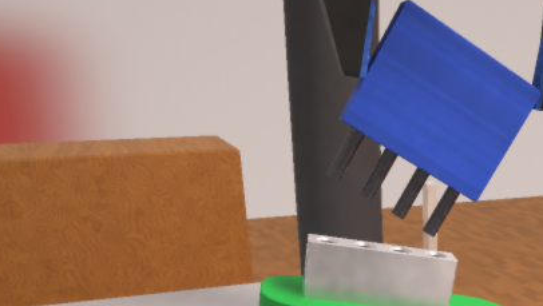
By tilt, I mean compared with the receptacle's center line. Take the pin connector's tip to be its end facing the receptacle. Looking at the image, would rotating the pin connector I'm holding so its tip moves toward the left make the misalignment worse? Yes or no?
Yes
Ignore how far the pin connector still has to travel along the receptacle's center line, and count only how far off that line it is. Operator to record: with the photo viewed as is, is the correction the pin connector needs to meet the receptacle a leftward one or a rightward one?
Rightward
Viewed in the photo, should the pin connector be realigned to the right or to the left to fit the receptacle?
Right
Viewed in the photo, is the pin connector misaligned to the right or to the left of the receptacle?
Left
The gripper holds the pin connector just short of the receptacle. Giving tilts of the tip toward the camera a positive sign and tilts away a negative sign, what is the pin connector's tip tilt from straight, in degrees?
+3°
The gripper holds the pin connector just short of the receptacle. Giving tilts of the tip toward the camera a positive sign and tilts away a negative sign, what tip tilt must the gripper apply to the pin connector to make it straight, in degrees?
-3°
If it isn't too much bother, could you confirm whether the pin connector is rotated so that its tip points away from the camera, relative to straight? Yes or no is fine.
No
